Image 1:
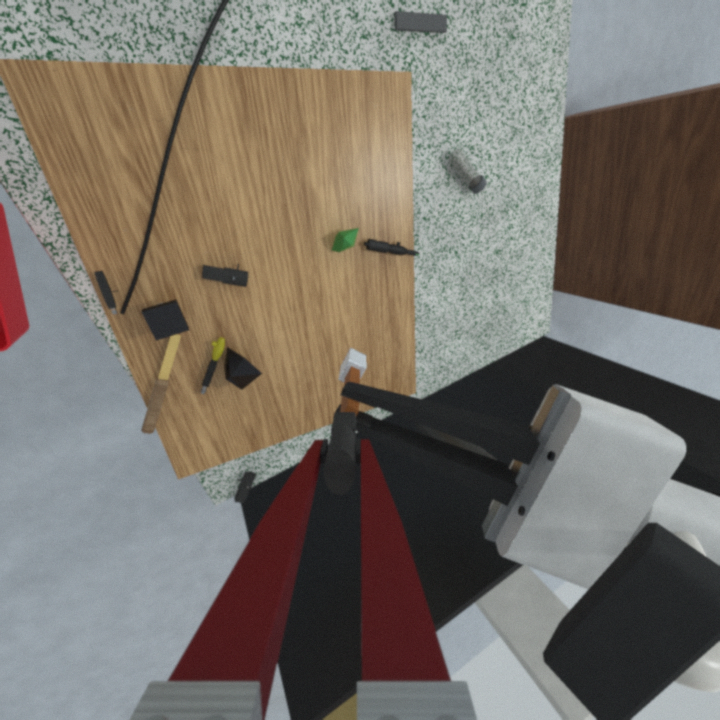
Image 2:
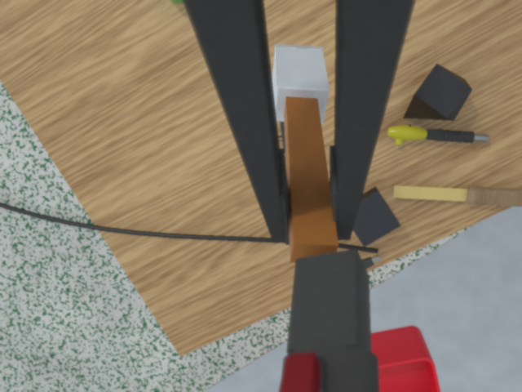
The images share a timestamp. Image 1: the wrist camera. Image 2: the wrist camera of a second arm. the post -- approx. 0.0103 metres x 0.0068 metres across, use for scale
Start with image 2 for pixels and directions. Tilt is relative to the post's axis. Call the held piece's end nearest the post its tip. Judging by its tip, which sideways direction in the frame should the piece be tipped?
Left
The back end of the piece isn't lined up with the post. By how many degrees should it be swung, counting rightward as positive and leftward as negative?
+7°
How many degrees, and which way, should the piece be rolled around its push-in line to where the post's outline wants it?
27° clockwise.
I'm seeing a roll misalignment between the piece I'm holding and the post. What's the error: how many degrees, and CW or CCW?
27° CCW
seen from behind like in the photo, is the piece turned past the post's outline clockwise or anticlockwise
anticlockwise
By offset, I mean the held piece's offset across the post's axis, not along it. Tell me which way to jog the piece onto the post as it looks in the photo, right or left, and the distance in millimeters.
Left, 4 millimeters
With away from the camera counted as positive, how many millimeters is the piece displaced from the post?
1 mm
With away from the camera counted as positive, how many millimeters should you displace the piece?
-1 mm
